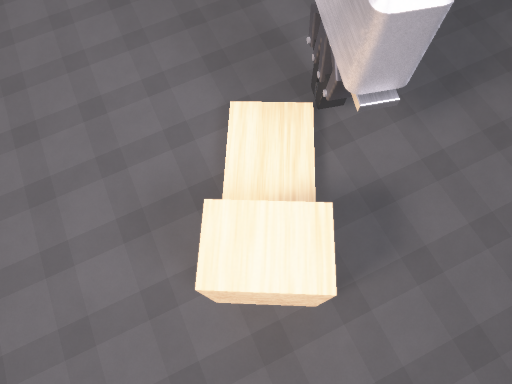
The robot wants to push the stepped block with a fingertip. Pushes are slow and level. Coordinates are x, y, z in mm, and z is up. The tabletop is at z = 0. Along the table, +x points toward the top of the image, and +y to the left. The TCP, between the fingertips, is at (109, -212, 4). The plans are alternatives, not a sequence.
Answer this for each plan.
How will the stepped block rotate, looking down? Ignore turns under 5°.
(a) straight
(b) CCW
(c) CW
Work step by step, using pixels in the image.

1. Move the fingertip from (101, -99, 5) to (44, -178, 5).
Center of mass: (267, 228)
Path: (175, 106) to (285, 175)
Looking along the push, its line passes 42 mm left of the center of mass.
Pushing on the left turns it clockwise.
Answer: c

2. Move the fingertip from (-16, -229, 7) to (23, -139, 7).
Center of mass: (267, 228)
Path: (372, 261) to (225, 203)
Looking along the push, its line passes 10 mm right of the center of mass.
Pushing on the right turns it counterclockwise.
Answer: b

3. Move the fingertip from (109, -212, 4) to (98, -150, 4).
Center of mass: (267, 228)
Path: (327, 95) to (245, 108)
Looking along the push, its line passes 99 mm right of the center of mass.
Pushing on the right turns it counterclockwise.
Answer: b

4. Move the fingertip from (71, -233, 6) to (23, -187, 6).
Center of mass: (267, 228)
Path: (361, 138) to (298, 203)
Looking along the push, its line passes 1 mm right of the center of mass.
The fingertip meets that side 48° from head-on, so it slides along it, and the force ends up right of the center of mass.
That turns it counterclockwise.
Answer: b

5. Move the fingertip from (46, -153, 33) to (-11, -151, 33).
Center of mass: (267, 228)
Path: (245, 153) to (239, 245)
Looking along the push, its line passes 15 mm right of the center of mass.
Pushing on the right turns it counterclockwise.
Answer: b
